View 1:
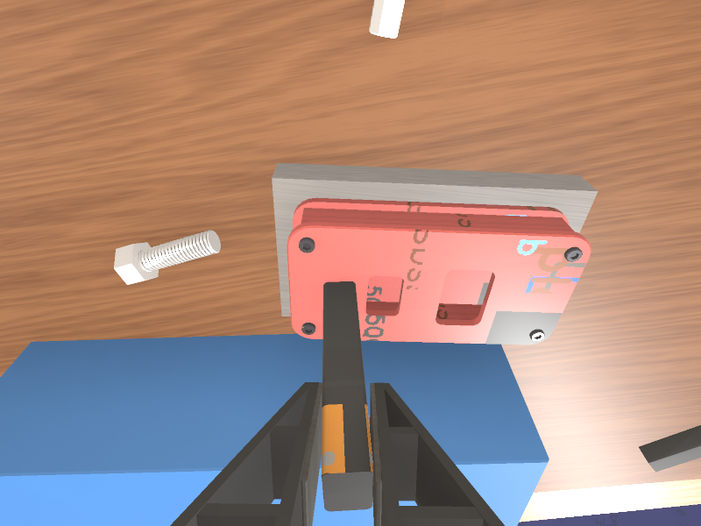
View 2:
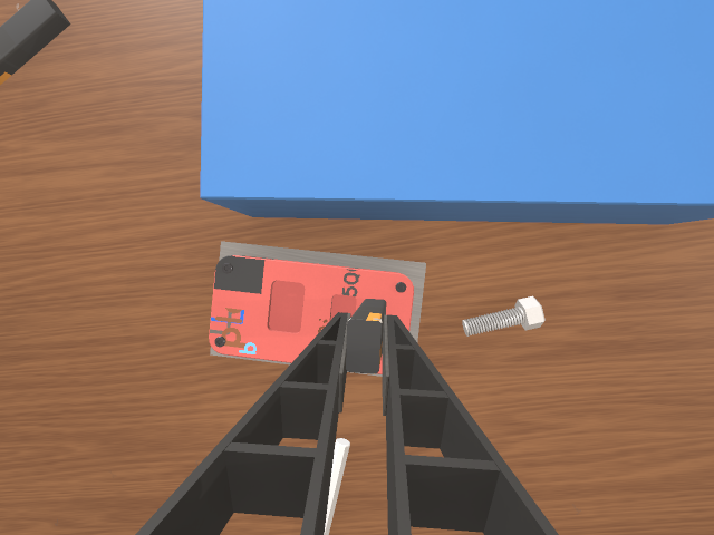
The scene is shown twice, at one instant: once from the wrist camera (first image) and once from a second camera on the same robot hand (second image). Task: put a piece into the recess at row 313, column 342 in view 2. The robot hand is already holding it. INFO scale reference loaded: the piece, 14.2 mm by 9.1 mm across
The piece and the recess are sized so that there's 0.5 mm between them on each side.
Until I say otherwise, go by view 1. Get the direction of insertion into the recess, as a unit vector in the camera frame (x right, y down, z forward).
[-0.01, -0.58, 0.81]
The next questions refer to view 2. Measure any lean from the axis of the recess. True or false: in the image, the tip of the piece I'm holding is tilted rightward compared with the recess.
True
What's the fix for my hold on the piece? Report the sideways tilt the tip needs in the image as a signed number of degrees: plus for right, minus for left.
-2°
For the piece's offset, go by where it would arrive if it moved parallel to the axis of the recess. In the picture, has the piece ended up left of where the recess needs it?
No
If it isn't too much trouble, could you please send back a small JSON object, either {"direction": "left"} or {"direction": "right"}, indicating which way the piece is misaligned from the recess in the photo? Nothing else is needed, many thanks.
{"direction": "right"}
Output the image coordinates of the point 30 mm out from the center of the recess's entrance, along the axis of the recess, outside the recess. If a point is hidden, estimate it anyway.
(334, 326)
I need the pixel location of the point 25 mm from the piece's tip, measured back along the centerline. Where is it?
(370, 327)
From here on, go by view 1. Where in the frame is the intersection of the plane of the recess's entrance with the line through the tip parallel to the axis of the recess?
(340, 297)
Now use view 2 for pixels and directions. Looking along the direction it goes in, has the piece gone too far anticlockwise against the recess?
Yes
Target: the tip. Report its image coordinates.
(374, 316)
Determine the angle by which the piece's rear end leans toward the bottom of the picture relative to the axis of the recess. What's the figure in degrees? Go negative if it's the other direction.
0
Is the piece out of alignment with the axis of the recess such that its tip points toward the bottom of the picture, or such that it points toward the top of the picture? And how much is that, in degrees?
0°
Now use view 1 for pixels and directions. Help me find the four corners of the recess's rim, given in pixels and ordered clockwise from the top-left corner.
(368, 275), (404, 276), (398, 316), (365, 315)
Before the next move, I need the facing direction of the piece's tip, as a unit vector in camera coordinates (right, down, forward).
[-0.05, -0.57, 0.82]
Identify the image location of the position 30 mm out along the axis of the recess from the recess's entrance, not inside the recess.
(394, 381)
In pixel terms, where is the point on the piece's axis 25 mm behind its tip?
(342, 369)
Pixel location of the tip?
(340, 300)
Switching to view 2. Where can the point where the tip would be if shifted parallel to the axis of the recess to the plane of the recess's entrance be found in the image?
(374, 315)
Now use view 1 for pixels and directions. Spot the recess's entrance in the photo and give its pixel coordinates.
(384, 296)
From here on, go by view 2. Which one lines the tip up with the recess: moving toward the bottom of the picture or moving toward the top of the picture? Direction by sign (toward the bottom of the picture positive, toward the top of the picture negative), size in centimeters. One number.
-0.1
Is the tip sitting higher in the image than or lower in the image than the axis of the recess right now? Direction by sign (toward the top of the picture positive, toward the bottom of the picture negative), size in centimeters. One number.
-0.1
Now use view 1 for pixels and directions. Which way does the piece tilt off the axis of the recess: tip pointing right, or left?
Left
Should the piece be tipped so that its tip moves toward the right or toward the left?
Its tip should move toward the right.
